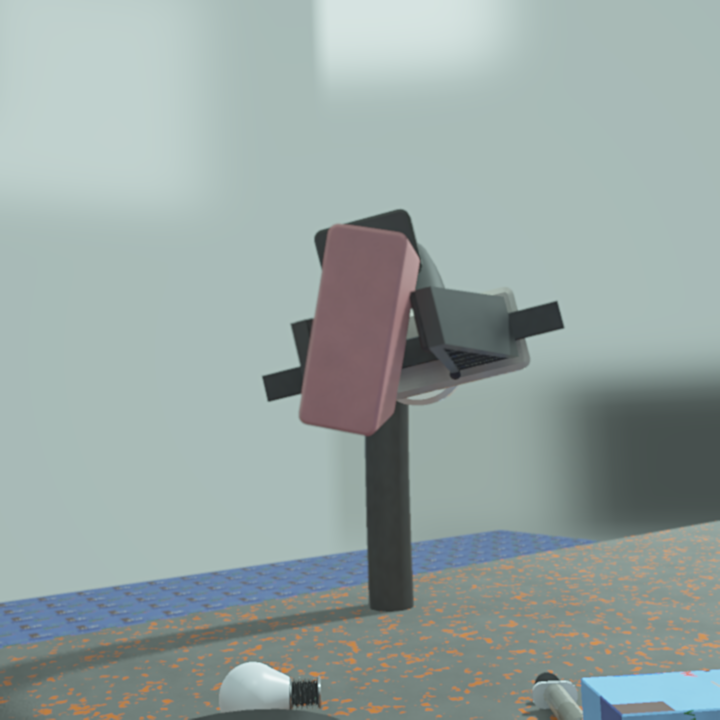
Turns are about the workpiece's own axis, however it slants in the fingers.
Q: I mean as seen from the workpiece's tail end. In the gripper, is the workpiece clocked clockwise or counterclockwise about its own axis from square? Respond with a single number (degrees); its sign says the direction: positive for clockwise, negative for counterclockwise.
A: -24

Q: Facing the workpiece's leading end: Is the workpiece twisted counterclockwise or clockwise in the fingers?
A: clockwise

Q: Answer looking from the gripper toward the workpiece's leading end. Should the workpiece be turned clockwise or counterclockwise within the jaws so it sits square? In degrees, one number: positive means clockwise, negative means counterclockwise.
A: +24

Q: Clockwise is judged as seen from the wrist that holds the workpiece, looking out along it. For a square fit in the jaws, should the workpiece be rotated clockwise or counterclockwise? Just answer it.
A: clockwise
